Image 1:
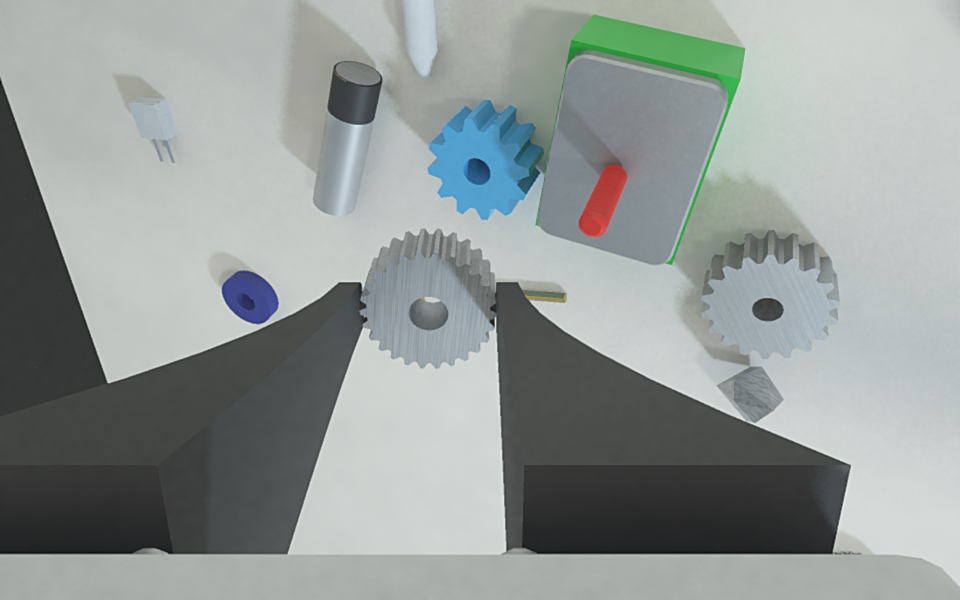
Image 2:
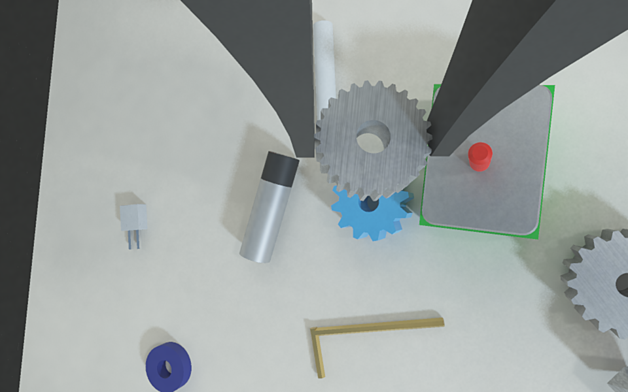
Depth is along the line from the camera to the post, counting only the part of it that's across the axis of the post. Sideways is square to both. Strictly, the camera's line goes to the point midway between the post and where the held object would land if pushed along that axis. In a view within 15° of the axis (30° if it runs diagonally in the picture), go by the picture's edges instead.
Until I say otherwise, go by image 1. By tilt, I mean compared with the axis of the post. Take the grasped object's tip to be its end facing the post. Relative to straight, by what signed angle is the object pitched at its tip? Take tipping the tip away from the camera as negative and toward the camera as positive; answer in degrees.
-14°

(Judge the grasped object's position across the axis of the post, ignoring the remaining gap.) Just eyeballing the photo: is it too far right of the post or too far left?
It's too far left.

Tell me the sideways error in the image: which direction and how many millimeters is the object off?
Left, 31.6 mm

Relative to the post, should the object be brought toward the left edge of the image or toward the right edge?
It should be brought toward the right edge.

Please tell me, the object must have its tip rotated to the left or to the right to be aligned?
To the right.

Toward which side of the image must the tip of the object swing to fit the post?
Right

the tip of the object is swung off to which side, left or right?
left

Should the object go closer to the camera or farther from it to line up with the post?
Closer
